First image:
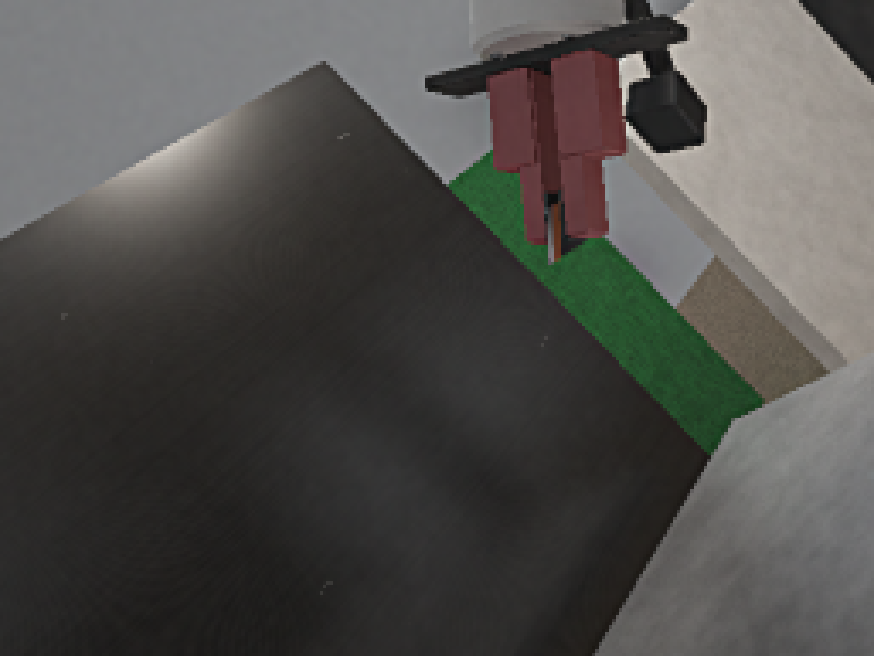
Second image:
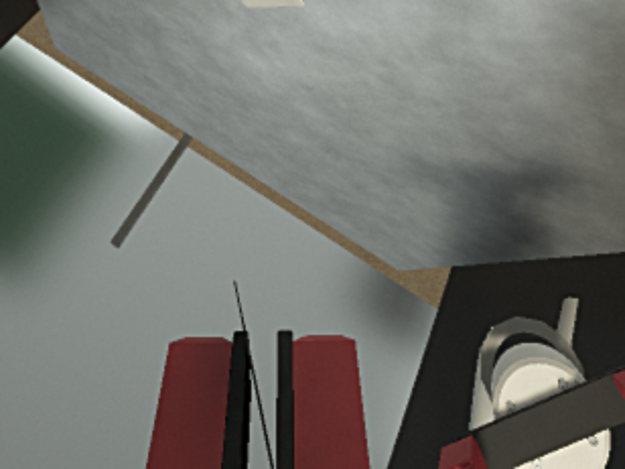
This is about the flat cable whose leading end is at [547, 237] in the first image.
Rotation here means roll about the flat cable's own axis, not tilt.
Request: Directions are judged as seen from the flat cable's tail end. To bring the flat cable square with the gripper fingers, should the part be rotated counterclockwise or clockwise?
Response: Clockwise
